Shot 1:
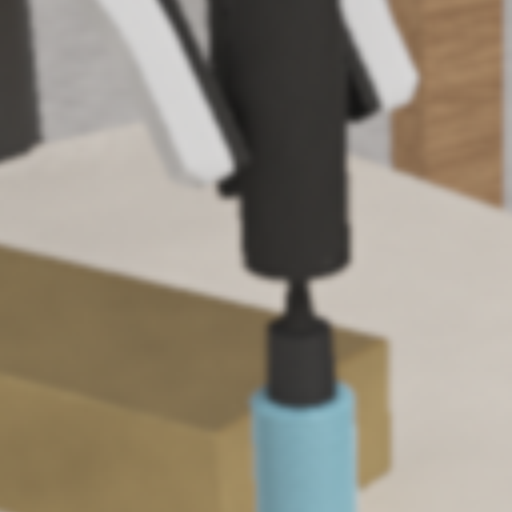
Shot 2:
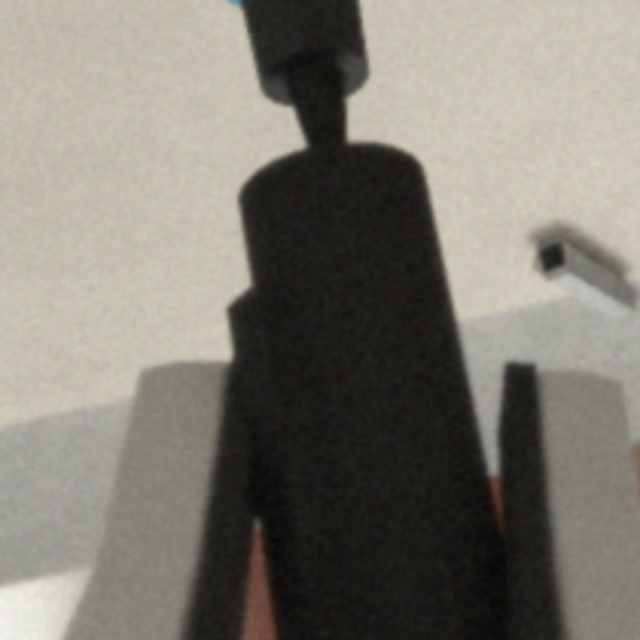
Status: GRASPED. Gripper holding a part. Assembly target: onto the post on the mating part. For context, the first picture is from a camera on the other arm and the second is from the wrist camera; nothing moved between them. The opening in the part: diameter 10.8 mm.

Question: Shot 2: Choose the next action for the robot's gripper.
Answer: Move the part 0.6 mm closer to the camera. Then push it straight on.

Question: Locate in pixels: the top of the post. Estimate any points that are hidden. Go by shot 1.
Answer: (297, 278)

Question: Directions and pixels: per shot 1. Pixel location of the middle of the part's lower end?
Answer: (297, 263)

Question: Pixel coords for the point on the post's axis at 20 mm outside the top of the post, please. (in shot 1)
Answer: (290, 129)

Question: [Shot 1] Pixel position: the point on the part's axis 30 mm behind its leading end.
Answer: (286, 34)

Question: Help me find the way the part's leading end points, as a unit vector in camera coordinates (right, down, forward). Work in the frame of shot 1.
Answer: [-0.03, 0.92, 0.38]

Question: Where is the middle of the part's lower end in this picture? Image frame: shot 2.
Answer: (332, 185)

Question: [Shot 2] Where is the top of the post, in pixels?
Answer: (329, 154)

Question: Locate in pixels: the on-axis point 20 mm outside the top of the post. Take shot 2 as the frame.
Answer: (377, 409)

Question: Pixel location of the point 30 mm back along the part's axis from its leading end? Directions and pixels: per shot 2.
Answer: (406, 586)

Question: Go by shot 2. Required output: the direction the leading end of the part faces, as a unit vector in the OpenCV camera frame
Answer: [-0.21, -0.92, 0.34]

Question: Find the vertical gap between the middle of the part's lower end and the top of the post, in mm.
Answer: 2.3 mm

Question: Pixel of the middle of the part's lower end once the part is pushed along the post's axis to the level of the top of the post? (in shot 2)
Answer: (327, 158)

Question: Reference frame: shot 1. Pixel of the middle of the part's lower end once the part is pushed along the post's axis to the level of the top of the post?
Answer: (298, 280)
